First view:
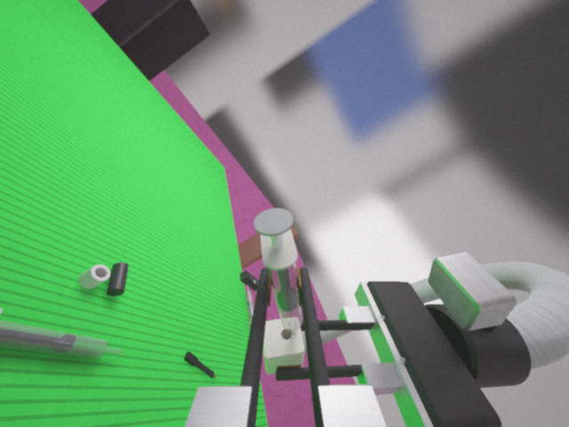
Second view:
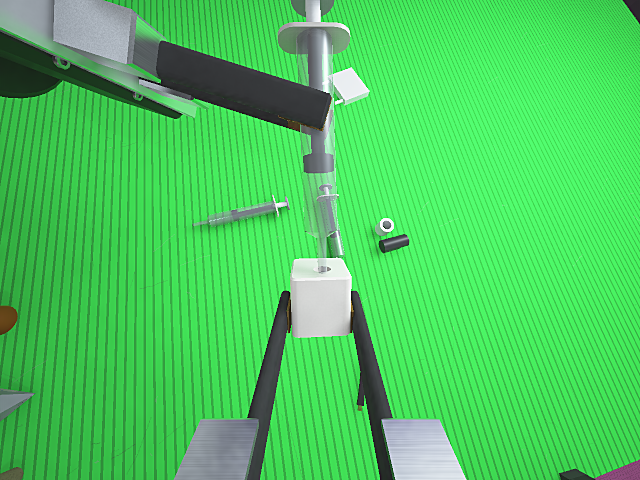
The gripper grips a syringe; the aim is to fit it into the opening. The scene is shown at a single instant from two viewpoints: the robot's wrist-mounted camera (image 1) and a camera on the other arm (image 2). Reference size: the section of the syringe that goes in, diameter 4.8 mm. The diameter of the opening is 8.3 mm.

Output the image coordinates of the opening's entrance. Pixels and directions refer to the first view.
[286, 333]
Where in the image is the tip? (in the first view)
[293, 332]
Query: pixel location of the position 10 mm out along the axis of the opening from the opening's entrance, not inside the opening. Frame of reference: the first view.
[286, 327]
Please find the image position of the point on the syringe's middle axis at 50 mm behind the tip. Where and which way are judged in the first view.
[287, 297]
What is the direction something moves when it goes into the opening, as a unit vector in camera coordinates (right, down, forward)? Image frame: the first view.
[0.00, 0.81, 0.58]
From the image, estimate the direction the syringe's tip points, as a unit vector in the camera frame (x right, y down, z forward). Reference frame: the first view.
[0.11, 0.78, 0.61]
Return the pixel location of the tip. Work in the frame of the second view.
[322, 272]
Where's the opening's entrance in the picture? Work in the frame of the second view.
[322, 269]
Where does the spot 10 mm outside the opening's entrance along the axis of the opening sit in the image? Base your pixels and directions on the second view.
[322, 248]
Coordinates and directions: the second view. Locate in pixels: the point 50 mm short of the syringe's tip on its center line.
[318, 158]
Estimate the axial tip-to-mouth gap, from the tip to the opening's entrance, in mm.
0.4 mm
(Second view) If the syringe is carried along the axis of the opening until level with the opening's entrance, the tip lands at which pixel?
[322, 273]
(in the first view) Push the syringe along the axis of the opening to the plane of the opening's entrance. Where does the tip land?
[293, 333]
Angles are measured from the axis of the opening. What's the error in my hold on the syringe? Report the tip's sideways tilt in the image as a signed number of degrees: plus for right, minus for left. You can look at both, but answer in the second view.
2°
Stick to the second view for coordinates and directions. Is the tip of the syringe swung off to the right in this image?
Yes.
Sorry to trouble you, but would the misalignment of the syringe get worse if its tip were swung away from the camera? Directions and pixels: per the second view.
No
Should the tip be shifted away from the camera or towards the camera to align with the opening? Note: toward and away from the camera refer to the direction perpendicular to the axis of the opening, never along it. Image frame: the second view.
Away
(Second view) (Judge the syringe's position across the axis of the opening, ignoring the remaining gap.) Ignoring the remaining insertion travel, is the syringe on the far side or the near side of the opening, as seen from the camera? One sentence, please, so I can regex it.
It is on the near side.
